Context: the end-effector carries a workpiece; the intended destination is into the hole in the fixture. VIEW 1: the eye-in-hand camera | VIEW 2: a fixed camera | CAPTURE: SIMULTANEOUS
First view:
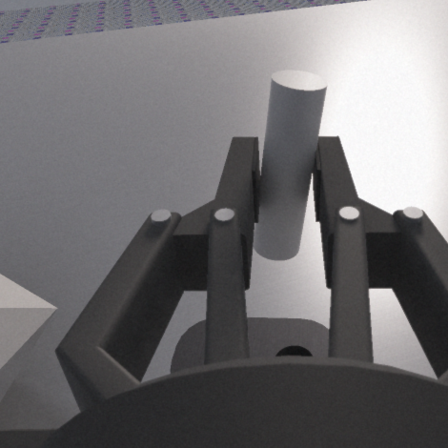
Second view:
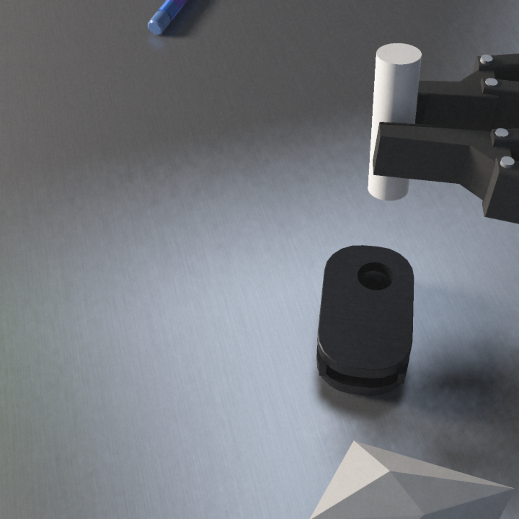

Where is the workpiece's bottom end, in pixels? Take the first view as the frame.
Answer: (276,245)
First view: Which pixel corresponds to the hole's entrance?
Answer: (293,361)
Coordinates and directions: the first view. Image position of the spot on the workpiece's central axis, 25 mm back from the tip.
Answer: (285,182)
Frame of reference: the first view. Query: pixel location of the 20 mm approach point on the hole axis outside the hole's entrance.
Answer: (291,326)
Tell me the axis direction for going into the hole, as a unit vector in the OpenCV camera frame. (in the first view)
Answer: [0.05, 0.86, 0.50]
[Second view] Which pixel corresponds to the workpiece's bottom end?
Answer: (388,188)
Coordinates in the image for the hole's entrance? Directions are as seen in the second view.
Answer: (375,276)
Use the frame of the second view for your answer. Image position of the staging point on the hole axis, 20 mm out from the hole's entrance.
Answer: (378,247)
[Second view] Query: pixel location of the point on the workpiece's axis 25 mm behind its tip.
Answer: (392,134)
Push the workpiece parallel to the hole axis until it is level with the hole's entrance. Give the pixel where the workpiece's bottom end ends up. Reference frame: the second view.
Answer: (376,282)
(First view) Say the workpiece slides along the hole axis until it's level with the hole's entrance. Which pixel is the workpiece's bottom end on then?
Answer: (284,363)
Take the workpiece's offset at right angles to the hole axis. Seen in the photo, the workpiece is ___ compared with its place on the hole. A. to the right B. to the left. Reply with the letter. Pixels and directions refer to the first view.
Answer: B
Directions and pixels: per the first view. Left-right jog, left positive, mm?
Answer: -4 mm
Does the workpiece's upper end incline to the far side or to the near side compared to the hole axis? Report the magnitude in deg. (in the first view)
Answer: 0°
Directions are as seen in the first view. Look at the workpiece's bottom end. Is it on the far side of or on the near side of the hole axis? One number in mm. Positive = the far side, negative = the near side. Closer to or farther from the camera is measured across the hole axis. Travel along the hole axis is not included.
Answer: 0
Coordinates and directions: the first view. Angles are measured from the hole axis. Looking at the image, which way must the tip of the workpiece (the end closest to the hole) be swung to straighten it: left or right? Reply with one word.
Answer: right
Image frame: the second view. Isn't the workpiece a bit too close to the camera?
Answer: Yes
